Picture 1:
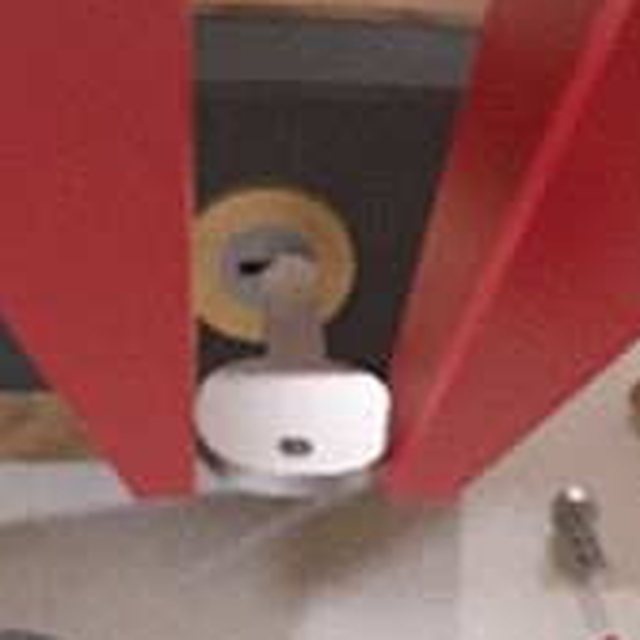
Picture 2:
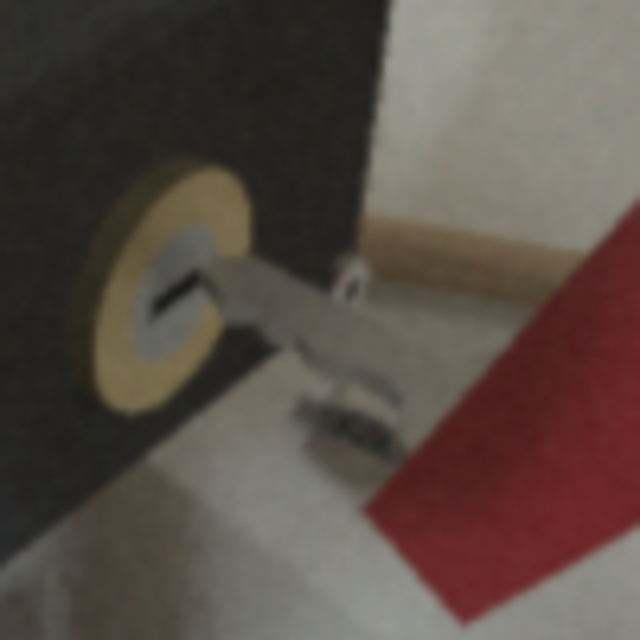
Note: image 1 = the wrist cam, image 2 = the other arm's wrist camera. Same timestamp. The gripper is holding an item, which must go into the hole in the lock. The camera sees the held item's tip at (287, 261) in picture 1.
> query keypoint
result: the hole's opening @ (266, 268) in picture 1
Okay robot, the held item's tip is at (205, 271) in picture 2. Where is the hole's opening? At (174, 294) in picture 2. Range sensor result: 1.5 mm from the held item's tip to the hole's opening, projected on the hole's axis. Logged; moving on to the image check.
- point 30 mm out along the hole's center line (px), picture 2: (433, 419)
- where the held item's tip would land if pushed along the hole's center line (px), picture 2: (193, 265)
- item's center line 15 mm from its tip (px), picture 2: (327, 337)
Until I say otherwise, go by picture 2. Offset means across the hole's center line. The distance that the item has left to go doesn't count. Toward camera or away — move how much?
1.0 mm toward the camera.
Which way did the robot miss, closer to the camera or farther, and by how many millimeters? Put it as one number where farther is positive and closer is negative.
+1.0 mm
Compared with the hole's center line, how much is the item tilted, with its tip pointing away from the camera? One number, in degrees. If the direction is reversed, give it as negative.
1
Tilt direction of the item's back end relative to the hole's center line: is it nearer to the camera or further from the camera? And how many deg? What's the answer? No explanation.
1° nearer
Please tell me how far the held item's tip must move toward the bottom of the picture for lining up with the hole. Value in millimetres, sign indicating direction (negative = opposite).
3.2
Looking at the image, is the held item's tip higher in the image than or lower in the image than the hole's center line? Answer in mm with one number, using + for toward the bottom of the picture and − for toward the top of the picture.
-3.2
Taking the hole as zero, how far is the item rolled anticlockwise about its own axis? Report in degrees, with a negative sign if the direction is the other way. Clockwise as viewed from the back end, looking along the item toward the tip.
0
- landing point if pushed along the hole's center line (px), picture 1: (287, 256)
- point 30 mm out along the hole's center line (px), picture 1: (276, 386)
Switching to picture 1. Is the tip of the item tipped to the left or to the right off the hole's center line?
right
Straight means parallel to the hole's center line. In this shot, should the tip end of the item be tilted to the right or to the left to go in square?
It should be tilted to the left.
